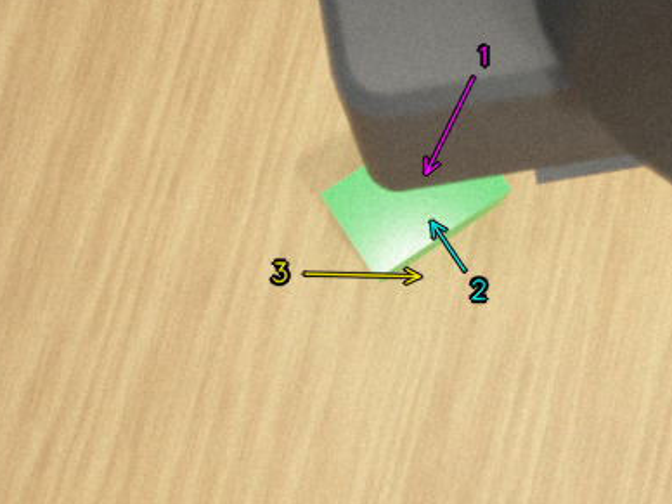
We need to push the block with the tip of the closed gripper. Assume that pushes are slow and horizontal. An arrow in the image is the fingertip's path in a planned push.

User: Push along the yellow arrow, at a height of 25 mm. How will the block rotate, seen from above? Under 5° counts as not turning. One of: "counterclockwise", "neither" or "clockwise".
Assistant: counterclockwise
